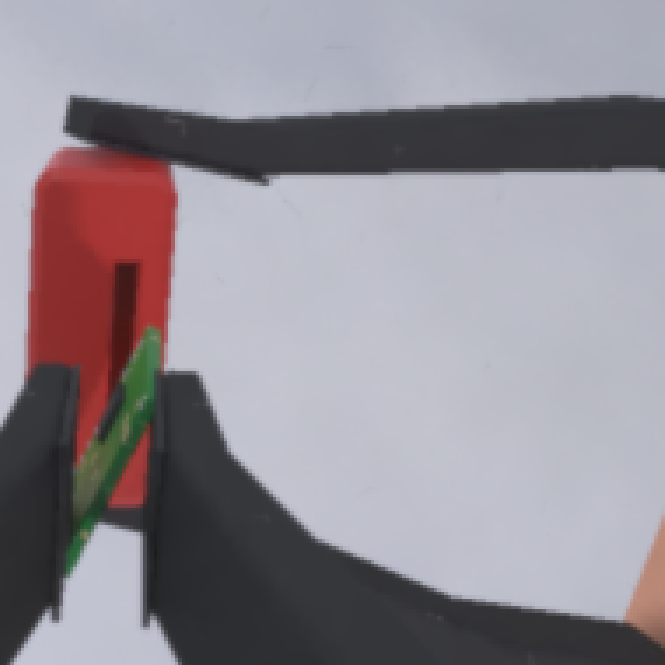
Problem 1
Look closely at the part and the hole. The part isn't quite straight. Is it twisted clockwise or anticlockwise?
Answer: clockwise
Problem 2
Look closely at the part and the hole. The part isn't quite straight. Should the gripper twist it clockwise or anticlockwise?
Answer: anticlockwise
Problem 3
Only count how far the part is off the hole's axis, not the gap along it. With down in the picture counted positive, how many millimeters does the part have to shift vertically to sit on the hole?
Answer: -5.1 mm
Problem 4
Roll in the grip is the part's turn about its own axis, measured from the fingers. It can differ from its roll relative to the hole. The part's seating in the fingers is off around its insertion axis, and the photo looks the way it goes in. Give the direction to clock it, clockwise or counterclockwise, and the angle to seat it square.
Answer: counterclockwise, 22.2°
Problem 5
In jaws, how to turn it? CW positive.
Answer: -22.2°
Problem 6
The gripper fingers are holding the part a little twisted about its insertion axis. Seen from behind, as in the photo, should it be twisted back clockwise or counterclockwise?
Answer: Counterclockwise
